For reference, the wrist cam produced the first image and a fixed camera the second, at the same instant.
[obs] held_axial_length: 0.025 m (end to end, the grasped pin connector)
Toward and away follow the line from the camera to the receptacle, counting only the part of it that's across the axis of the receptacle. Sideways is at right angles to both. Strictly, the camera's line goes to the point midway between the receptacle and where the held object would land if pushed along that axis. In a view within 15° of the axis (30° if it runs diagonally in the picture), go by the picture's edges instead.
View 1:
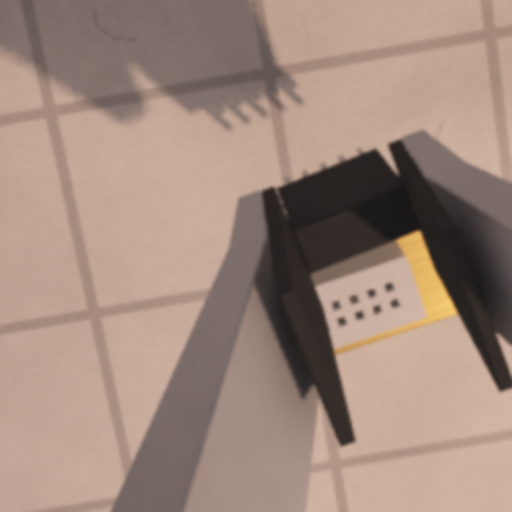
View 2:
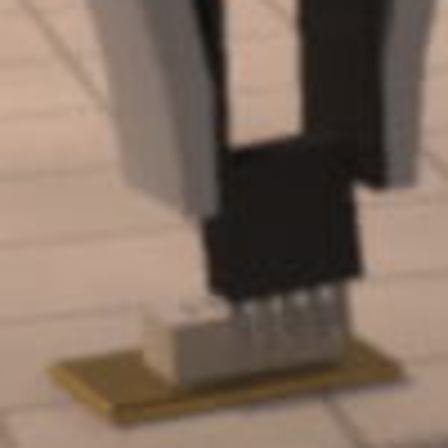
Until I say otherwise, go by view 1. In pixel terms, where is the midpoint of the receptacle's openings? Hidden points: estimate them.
(356, 307)

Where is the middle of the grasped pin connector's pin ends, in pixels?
(326, 174)

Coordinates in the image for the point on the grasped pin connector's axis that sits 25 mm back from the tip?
(357, 229)

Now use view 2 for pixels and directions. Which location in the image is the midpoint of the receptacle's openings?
(237, 300)

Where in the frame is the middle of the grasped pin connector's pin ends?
(292, 339)

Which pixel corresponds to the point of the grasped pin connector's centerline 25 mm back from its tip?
(271, 147)

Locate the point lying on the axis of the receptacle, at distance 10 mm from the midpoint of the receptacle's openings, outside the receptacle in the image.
(232, 226)

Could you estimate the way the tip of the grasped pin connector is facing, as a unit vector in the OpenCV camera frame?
[0.11, 0.99, 0.10]

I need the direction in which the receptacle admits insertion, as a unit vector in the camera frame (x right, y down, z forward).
[0.07, 0.99, 0.09]

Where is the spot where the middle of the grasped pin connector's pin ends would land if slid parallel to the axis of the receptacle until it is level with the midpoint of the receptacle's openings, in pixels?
(293, 353)

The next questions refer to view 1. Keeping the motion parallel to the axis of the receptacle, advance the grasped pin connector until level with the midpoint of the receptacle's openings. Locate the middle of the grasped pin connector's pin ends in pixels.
(324, 170)

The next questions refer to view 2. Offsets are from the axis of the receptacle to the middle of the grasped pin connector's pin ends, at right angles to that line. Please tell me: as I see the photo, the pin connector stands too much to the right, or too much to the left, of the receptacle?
Too much to the right

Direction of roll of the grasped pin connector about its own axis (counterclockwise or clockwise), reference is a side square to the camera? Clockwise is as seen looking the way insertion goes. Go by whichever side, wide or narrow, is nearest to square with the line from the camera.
Counterclockwise

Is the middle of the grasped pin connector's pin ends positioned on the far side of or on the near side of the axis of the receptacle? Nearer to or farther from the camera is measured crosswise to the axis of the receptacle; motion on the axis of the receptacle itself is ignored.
Near side

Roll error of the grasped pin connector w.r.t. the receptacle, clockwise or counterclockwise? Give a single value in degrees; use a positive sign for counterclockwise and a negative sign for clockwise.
2

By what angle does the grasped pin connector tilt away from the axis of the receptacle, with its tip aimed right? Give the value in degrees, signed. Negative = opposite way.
2

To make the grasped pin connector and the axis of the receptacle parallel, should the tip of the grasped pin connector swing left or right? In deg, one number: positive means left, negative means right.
2

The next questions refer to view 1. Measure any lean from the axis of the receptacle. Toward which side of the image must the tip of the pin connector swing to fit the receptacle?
Right

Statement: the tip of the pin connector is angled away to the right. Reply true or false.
false
